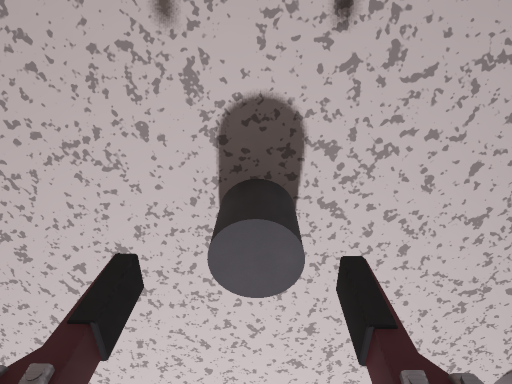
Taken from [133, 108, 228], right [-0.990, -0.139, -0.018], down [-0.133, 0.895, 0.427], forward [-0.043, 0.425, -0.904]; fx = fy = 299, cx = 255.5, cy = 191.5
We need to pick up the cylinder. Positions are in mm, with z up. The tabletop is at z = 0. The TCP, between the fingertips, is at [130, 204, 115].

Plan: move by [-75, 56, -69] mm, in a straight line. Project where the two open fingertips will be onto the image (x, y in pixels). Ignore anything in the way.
[271, 280] and [393, 281]

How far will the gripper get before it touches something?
About 85 mm

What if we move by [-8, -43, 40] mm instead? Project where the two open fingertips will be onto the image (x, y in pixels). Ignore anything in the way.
[118, 251] and [433, 255]

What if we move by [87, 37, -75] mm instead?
[61, 228] and [187, 230]

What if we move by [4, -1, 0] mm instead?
[133, 268] and [330, 270]

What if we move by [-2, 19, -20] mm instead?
[158, 274] and [324, 276]

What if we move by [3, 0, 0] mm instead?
[135, 270] and [331, 272]

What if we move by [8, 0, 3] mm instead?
[123, 272] and [323, 275]

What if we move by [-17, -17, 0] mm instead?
[178, 246] and [385, 248]

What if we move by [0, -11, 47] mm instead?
[87, 341] and [380, 346]
